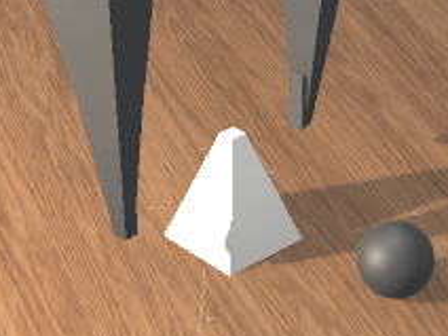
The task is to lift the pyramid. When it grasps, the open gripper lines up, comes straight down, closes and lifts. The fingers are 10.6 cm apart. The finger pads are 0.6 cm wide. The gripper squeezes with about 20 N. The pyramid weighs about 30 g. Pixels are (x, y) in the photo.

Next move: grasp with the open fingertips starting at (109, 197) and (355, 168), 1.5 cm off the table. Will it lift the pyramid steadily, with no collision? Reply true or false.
false
